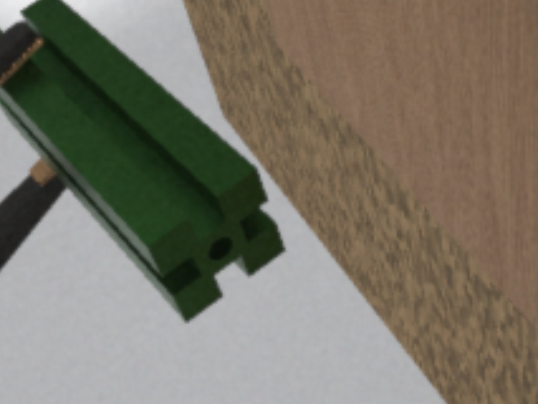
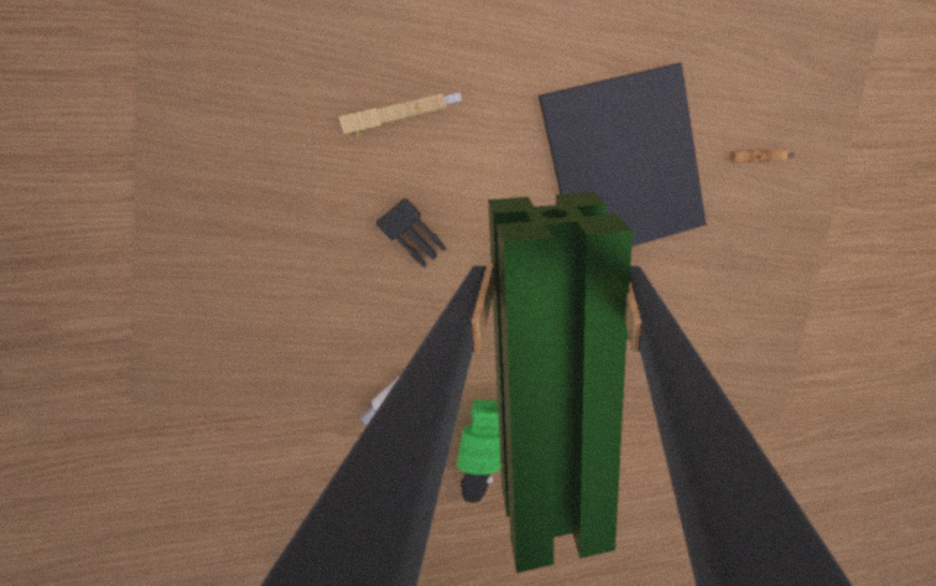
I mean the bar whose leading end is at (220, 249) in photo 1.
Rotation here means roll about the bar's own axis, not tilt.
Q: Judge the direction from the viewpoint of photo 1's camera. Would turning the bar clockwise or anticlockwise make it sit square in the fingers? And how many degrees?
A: Anticlockwise, 13.5°
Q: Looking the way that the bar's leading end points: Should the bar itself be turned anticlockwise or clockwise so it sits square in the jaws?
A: Clockwise
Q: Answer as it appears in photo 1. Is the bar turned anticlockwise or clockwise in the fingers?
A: Clockwise
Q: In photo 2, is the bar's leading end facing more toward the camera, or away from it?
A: Away
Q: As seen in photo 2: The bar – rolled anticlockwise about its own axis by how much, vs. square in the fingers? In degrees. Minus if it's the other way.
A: 13.5
